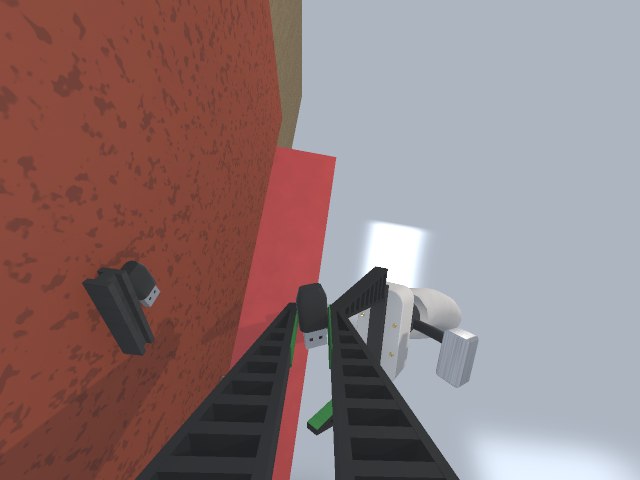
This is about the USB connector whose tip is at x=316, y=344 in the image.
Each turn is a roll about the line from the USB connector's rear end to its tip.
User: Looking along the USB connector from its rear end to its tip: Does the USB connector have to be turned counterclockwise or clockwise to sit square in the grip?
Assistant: clockwise

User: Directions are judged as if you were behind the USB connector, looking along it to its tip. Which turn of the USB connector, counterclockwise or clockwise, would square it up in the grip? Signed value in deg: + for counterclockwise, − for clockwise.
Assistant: -15
